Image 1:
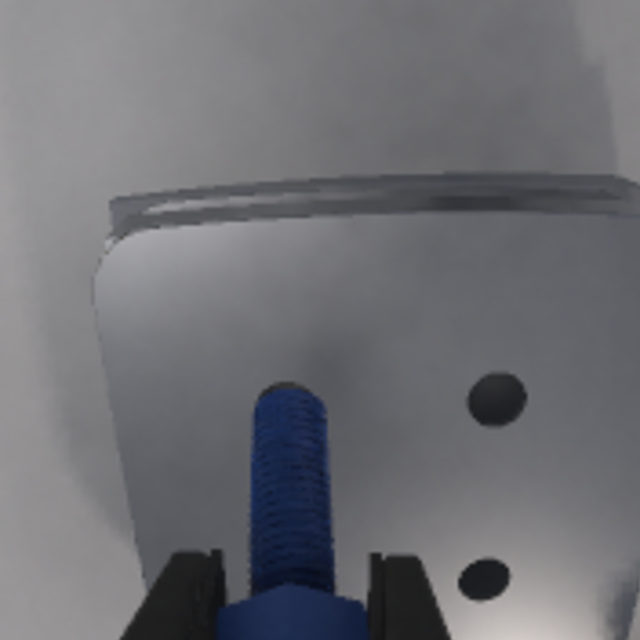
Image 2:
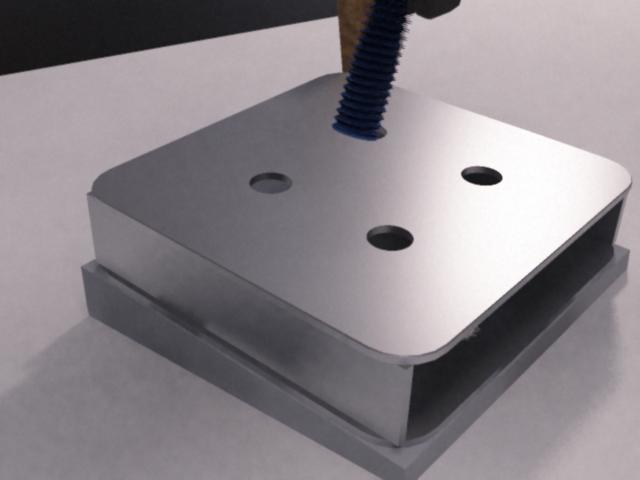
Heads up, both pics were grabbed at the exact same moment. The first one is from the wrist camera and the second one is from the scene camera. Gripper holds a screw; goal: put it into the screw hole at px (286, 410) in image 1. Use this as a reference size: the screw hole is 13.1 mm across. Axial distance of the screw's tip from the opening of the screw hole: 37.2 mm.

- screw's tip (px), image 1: (289, 413)
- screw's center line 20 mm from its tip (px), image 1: (291, 512)
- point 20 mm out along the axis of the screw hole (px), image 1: (286, 455)
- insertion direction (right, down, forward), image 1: [-0.09, -0.53, 0.84]
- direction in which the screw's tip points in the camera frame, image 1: [-0.07, -0.80, 0.60]
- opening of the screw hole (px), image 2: (390, 237)
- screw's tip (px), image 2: (354, 133)
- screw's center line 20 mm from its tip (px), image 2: (377, 52)
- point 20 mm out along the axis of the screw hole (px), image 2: (395, 174)
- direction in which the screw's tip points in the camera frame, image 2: [-0.26, 0.92, 0.30]
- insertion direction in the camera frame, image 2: [-0.02, 0.83, 0.55]
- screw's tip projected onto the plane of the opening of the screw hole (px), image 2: (347, 260)
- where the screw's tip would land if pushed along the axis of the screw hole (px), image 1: (288, 335)
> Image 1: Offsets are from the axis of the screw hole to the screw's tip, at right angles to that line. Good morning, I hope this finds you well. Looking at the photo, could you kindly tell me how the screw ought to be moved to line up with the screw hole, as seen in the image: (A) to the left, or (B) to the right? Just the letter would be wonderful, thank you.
A
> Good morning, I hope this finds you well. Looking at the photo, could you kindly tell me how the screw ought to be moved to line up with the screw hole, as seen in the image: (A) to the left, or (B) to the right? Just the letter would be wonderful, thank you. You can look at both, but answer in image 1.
A
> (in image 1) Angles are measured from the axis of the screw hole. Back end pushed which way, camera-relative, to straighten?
Toward the camera.
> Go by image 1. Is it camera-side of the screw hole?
Yes.
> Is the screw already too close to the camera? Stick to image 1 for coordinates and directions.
Yes
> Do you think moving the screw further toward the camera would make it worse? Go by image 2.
Yes
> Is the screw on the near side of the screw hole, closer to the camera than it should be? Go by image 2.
Yes
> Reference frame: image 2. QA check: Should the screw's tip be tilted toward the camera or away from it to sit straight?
The tip should be tilted 16.4° away from the camera.
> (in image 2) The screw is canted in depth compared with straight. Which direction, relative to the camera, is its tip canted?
Toward the camera
